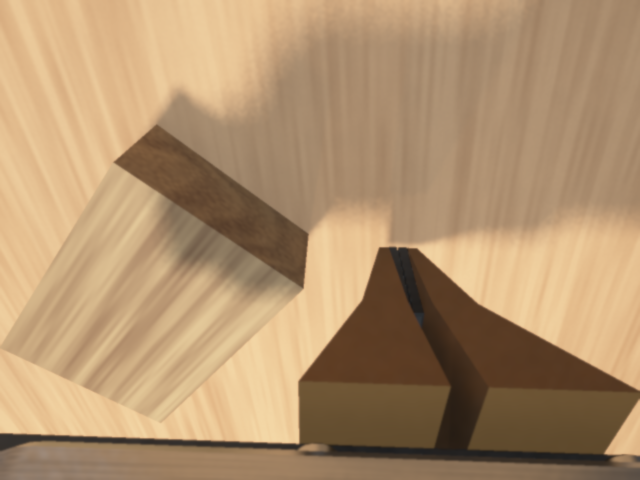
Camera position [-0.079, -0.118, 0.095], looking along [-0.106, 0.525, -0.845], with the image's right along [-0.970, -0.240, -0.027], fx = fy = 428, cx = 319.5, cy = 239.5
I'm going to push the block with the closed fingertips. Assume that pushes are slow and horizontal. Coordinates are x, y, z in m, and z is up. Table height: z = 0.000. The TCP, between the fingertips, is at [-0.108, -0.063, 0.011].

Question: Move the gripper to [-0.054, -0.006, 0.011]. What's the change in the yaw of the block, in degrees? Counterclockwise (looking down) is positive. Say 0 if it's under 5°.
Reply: -12
